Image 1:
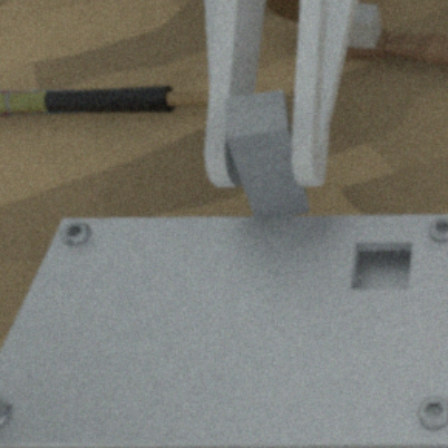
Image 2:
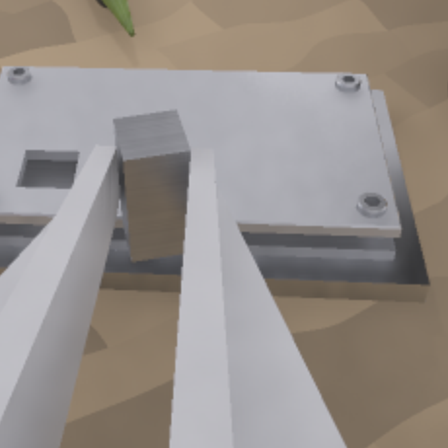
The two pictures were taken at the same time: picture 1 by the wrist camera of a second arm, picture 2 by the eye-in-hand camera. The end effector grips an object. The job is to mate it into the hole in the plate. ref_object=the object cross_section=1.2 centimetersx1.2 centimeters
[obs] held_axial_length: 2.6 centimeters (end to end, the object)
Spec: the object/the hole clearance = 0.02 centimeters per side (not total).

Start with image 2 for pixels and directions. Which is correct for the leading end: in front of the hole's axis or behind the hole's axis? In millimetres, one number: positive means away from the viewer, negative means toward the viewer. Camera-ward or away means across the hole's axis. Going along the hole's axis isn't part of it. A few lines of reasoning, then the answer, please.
Image 2: leading end at (155, 235), hole at (48, 168)
Image 1: leading end at (281, 197), hole at (381, 265)
Let g be the gap along the axis, d the offset away from image 2's camera, and s the offset to the right in image 2
s ≈ 21.4 mm
In image 2 it looks -16.2 mm out along the axis: 0.75 g + 0.66 d - 0.05 s = -16.2
In image 1 it looks 20.1 mm out along the axis: 0.6 g - 0.8 d + 0.06 s = 20.1
Solving: g = 0.3 mm, d = -23.3 mm
Answer: -23.3
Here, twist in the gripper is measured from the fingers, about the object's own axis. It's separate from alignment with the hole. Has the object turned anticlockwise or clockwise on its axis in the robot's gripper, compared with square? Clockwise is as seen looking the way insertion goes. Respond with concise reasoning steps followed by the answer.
Across its leading end, its midline runs from (126, 240) to (185, 230)
Square in the fingers, that would run from (126, 234) to (185, 236)
So it's rolled about 14° anticlockwise
Answer: Anticlockwise
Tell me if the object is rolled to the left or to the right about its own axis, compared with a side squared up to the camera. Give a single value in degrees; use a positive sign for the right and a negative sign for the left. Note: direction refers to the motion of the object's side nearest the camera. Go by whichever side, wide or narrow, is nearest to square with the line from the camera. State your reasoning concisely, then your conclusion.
Across its leading end, its midline runs from (126, 240) to (185, 230)
Square to the camera, that would run from (126, 236) to (185, 234)
So it's rolled about 9° to the right
Answer: 9
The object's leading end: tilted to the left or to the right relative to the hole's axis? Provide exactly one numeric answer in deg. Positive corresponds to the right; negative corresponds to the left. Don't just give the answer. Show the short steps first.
Leading end at (155, 235)
20 mm back along its center line: (152, 161)
If it were straight, that would be at (154, 161)
The difference has a component of 2.3 px to the left
At about 5.39 px/mm, that's 2.3 / 5.39 = 0.4 mm
Its top leans asin(0.4 / 20) = 1° that way, so its leading end points to the right
Answer: 1
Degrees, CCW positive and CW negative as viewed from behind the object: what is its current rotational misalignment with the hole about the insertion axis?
14°
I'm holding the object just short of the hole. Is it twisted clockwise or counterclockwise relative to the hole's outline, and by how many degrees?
Counterclockwise, 14 degrees.
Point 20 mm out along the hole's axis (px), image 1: (369, 205)
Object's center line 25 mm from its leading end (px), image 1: (257, 118)
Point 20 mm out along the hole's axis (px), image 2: (38, 96)
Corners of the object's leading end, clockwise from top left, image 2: (121, 219), (179, 210), (191, 252), (131, 262)
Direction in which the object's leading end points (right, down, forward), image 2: [0.05, 0.74, 0.67]
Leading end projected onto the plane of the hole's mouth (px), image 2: (156, 236)
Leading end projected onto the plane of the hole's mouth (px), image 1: (281, 198)
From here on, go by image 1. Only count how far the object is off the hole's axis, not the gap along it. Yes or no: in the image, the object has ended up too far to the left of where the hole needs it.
Yes
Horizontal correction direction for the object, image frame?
right
